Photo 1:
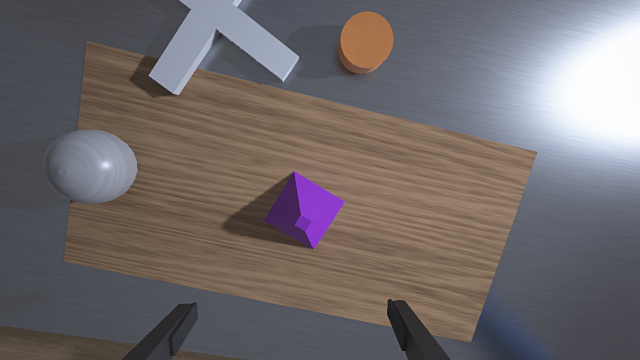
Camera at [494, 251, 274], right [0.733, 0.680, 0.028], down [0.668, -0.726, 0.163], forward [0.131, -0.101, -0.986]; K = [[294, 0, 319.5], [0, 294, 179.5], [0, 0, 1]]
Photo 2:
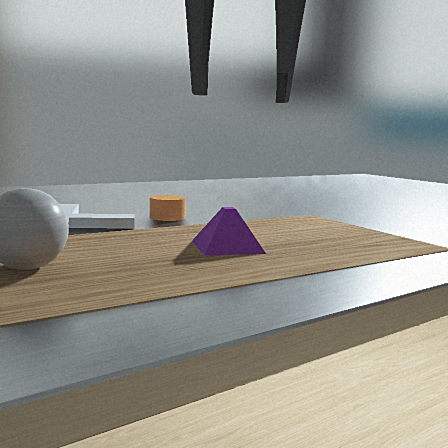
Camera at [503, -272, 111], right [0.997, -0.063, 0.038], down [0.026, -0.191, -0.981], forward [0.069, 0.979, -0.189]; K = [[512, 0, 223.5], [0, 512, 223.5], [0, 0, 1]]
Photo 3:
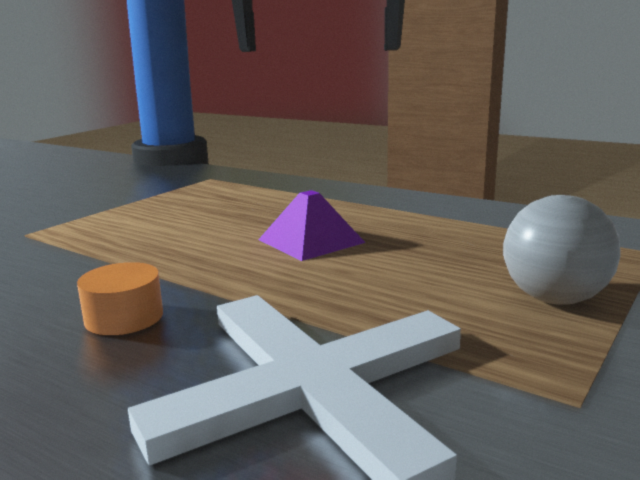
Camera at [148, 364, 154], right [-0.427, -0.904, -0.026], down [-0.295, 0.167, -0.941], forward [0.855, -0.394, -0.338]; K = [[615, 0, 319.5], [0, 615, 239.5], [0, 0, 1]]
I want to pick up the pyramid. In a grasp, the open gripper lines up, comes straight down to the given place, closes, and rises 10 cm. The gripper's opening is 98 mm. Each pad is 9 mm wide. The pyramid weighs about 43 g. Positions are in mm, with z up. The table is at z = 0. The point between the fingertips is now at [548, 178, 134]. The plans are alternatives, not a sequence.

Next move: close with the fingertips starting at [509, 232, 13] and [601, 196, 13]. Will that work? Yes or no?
No

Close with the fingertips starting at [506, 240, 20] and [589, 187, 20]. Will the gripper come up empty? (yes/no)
yes

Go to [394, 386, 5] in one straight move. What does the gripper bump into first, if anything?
The cross-shaped part

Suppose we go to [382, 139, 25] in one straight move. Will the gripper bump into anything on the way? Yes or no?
Yes
